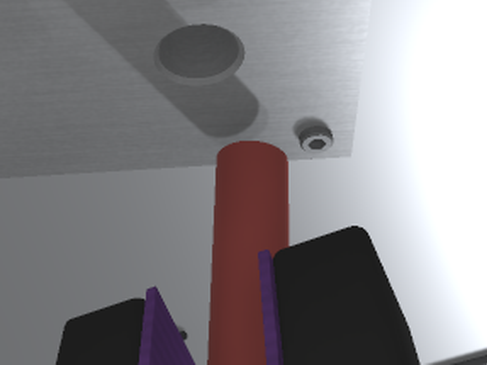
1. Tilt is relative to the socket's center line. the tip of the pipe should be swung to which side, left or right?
left

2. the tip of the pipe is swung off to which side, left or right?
right

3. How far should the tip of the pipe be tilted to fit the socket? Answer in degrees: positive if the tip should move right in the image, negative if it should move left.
-7°

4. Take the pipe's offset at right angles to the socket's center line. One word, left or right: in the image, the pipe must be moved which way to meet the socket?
left

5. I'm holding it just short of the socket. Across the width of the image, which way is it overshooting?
To the right.

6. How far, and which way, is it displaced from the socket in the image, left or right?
5.4 mm right

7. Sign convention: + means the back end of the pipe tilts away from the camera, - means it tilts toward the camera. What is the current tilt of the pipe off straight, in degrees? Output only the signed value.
+2

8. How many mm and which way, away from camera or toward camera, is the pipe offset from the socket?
18.9 mm away from the camera.

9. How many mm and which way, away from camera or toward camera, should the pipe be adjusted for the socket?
18.9 mm toward the camera.

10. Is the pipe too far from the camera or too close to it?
Too far from the camera, by 18.9 mm.
